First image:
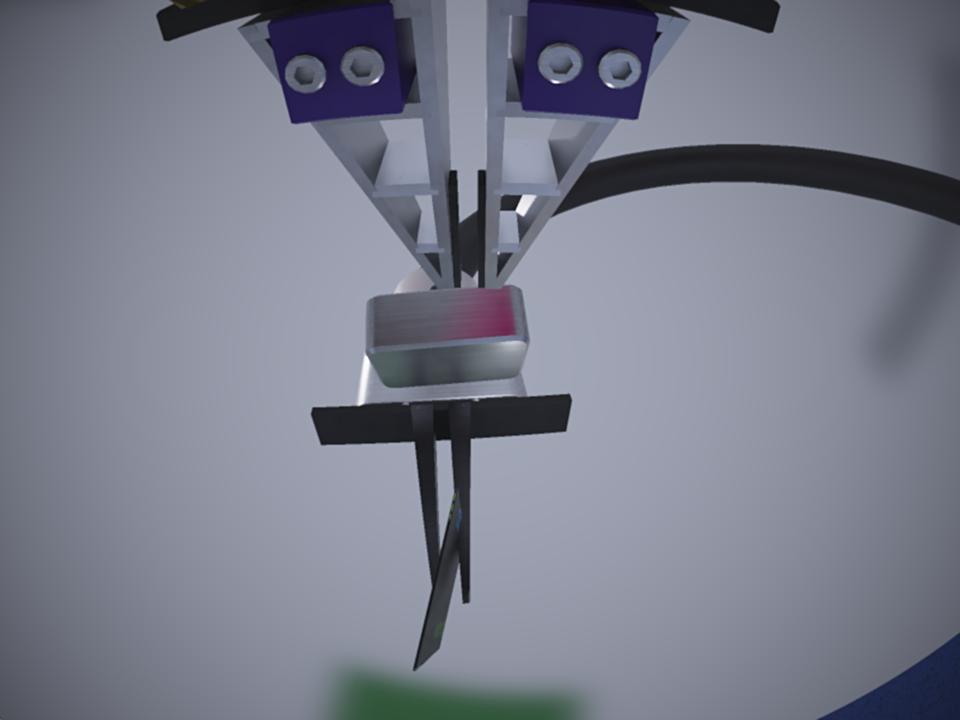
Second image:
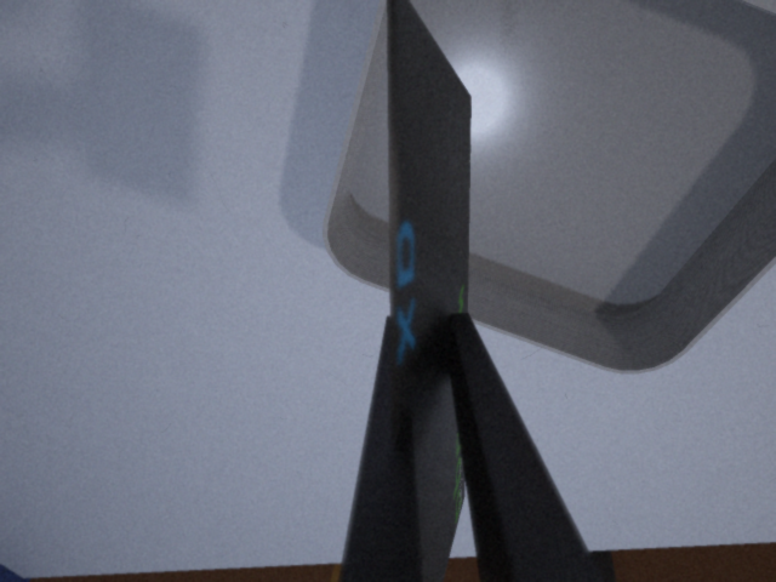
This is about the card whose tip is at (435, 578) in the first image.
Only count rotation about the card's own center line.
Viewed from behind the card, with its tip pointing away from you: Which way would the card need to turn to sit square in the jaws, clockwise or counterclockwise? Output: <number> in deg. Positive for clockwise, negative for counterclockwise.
16
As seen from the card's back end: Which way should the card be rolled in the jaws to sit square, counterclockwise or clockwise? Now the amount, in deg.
16 degrees clockwise
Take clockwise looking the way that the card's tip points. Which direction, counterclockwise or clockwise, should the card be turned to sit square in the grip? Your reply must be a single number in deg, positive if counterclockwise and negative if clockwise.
-16
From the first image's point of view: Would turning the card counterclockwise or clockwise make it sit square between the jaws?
counterclockwise
